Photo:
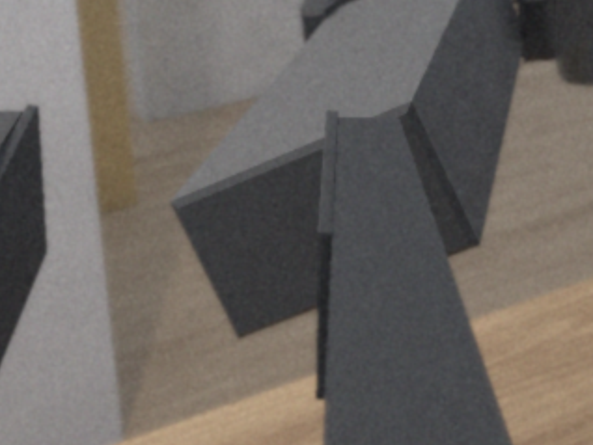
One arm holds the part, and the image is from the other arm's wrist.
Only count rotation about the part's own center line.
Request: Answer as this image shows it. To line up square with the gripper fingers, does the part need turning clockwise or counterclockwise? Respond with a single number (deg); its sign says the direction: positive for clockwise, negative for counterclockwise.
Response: 19

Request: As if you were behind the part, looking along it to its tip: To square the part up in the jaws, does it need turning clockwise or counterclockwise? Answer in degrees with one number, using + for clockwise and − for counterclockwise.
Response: -19

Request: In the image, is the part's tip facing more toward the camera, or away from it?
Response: toward

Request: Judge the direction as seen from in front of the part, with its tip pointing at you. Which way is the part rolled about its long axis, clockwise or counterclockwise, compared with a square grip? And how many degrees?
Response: counterclockwise, 19°

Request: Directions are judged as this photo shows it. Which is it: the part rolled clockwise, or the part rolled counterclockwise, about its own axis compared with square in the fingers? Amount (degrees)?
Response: counterclockwise, 19°
